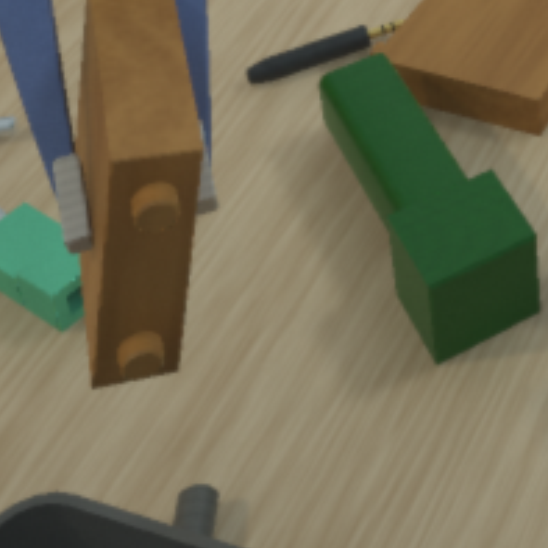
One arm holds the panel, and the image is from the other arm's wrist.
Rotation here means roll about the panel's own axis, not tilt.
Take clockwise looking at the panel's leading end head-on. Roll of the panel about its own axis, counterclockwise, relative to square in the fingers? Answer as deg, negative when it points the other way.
-12
